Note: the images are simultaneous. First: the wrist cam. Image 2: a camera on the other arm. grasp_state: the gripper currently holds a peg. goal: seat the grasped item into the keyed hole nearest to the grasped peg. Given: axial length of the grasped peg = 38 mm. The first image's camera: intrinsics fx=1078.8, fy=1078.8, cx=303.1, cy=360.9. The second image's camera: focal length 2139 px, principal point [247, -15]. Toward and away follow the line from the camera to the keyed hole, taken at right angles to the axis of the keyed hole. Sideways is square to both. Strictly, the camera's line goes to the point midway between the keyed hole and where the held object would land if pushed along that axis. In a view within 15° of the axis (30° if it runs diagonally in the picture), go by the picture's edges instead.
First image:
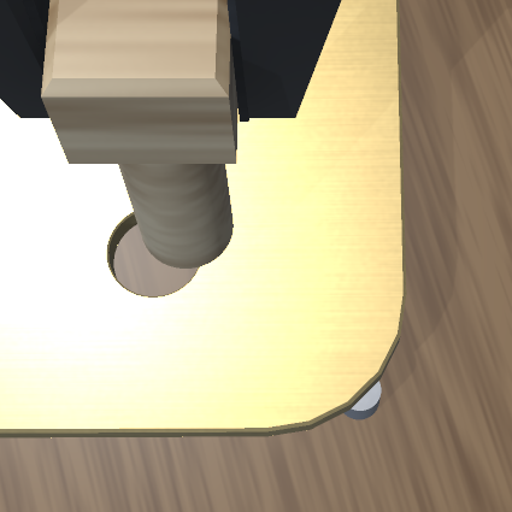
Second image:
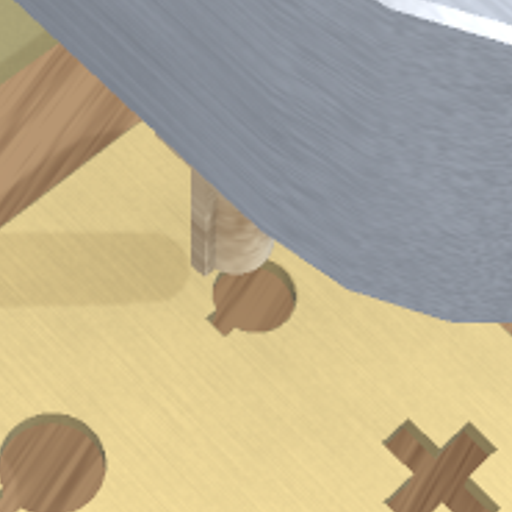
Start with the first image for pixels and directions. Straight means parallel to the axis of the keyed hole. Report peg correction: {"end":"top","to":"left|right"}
{"end":"top","to":"left"}
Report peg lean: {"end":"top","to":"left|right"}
{"end":"top","to":"right"}
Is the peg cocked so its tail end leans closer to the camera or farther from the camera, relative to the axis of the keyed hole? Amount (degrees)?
Farther, 4°
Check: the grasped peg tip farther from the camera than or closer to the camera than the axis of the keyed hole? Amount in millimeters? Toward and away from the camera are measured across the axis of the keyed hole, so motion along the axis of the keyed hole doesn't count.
Closer, 2 mm
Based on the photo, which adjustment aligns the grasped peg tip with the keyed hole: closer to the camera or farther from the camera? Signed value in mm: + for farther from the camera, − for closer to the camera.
+2
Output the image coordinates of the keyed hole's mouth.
[154, 251]
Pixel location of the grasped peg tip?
[187, 228]
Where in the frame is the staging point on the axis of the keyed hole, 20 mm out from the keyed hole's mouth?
[122, 182]
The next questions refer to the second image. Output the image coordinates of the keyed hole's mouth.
[254, 293]
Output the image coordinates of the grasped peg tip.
[235, 240]
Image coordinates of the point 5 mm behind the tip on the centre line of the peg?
[235, 222]
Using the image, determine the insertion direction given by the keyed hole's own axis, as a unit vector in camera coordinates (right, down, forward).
[-0.10, 0.57, 0.81]
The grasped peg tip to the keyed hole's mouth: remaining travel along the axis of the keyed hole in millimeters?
8 mm
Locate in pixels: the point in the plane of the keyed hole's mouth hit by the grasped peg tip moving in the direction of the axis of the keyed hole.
[229, 267]
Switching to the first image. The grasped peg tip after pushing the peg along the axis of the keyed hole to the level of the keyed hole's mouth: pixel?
[196, 252]
